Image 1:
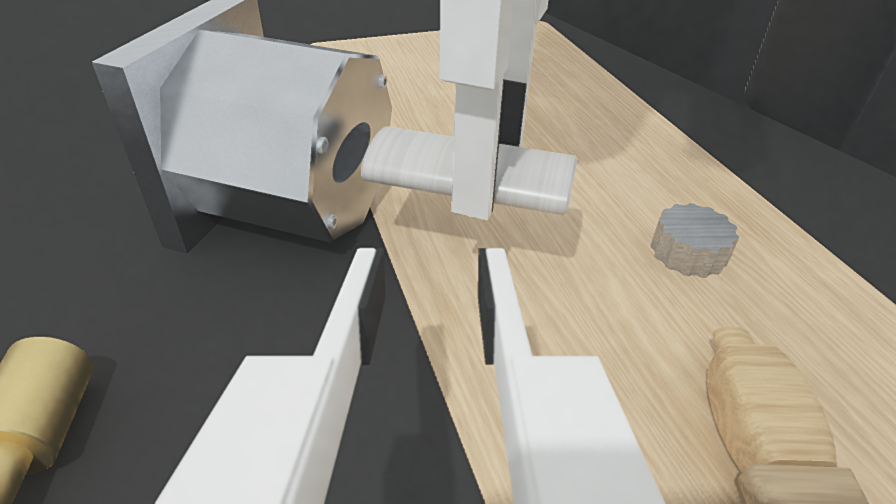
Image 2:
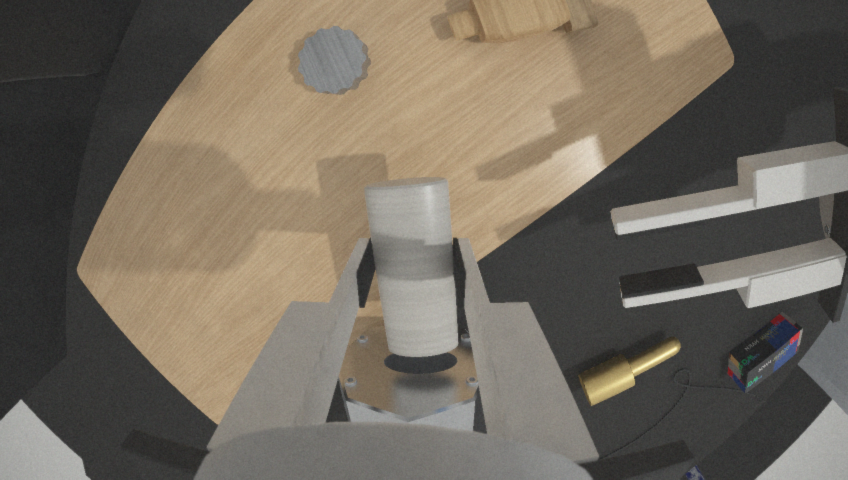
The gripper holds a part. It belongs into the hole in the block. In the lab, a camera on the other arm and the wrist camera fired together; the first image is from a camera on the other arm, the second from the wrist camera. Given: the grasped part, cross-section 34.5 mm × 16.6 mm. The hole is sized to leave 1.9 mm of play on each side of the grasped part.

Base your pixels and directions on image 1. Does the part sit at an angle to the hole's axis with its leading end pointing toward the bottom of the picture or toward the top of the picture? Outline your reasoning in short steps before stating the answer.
Leading end at (374, 152)
50 mm back along its center line: (492, 172)
If it were straight, that would be at (490, 175)
The difference has a component of 4.0 px toward the top of the picture
At about 2.52 px/mm, that's 4.0 / 2.52 = 1.6 mm
Its rear end leans asin(1.6 / 50) = 2° that way, so its leading end points toward the bottom of the picture
Answer: down

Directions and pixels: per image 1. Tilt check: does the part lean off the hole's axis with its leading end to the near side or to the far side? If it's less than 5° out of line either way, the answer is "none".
none

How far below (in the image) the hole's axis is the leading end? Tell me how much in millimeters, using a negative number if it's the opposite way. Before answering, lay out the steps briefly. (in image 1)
Leading end at (374, 152), hole at (352, 151)
Gap along the axis ≈ 11.4 mm
Pushed straight in, it lands at (350, 147)
Its miss has a component of 3.7 px toward the top of the picture
Scale that way ≈ 2.38 px/mm
Offset = 3.7 / 2.38 = 1.6 mm
Answer: -1.6

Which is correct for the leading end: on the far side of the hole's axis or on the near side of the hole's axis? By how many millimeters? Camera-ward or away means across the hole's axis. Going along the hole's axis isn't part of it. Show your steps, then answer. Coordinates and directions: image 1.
Image 1: leading end at (374, 152), hole at (352, 151)
Image 2: leading end at (423, 347), hole at (420, 361)
Let g be the gap along the axis, d the offset away from image 1's camera, and s the offset downward in image 1
s ≈ -1.5 mm
In image 1 it looks 9.0 mm out along the axis: 0.92 g + 0.4 d = 9.0
In image 2 it looks 1.8 mm across the axis (right is positive): -0.79 d + 0.61 s = 1.8
Solving: g = 11.3 mm, d = -3.4 mm
Answer: near side, 3.4 mm

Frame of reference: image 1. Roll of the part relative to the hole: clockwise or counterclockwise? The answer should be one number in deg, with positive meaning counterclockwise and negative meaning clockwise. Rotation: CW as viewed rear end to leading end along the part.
1

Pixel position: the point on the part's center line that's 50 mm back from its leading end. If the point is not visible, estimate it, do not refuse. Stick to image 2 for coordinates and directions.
(413, 254)

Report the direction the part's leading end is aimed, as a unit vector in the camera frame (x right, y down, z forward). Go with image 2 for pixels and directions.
[0.09, 0.93, 0.35]

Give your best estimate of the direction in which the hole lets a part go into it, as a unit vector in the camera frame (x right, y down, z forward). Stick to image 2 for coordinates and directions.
[0.03, 0.94, 0.35]

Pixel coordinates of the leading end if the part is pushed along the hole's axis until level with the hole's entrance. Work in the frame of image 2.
(424, 364)
